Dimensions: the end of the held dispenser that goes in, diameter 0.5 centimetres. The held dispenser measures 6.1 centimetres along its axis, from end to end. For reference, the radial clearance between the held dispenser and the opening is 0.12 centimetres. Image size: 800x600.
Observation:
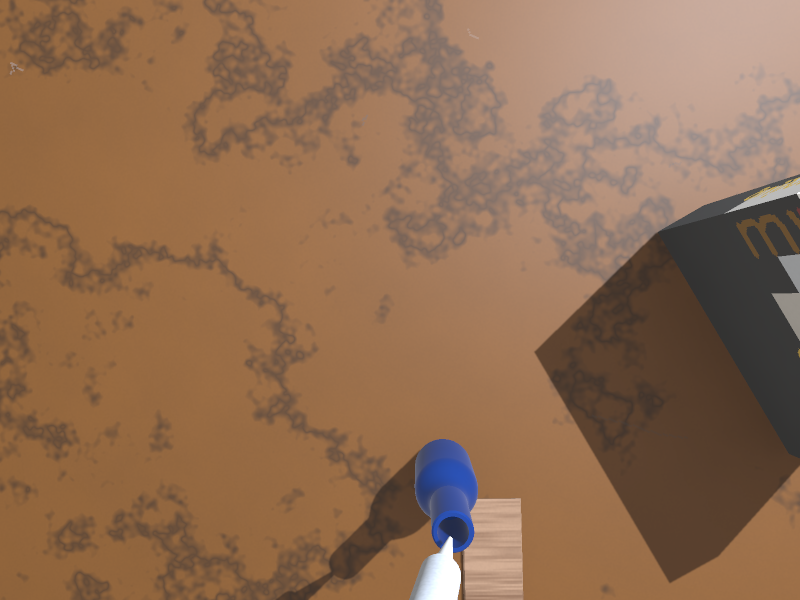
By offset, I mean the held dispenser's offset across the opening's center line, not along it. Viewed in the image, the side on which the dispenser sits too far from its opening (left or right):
Left
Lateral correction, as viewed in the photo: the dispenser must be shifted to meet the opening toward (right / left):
Right
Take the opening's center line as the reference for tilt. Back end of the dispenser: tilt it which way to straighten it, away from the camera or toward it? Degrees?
Away from the camera, 3°
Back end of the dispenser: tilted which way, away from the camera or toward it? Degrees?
Toward the camera, 3°
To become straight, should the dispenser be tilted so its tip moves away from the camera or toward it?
It should be tilted so its tip moves toward the camera.
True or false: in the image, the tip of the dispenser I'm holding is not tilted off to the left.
True
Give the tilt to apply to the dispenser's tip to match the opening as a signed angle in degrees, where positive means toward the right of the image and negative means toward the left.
-10°
